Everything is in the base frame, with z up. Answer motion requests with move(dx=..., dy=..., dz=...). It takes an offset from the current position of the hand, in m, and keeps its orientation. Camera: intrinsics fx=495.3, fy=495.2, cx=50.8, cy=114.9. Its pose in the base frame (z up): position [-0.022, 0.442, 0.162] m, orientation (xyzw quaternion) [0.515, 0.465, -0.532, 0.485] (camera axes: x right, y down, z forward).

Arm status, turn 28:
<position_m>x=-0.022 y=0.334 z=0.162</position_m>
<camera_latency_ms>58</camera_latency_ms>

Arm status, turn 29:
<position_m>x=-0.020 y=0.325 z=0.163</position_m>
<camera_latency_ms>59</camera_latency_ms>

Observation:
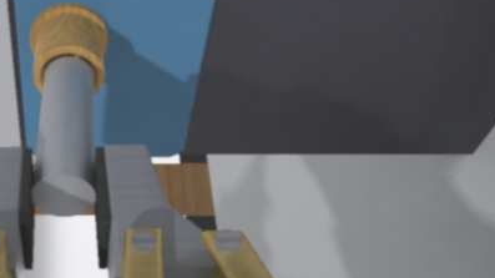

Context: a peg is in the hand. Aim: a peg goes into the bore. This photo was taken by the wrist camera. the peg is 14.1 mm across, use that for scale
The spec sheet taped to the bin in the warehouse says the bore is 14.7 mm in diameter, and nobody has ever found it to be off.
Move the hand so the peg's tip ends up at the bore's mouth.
move(dx=0.000, dy=-0.002, dz=0.000)

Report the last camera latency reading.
59 ms

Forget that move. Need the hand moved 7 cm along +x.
move(dx=0.070, dy=0.000, dz=0.000)
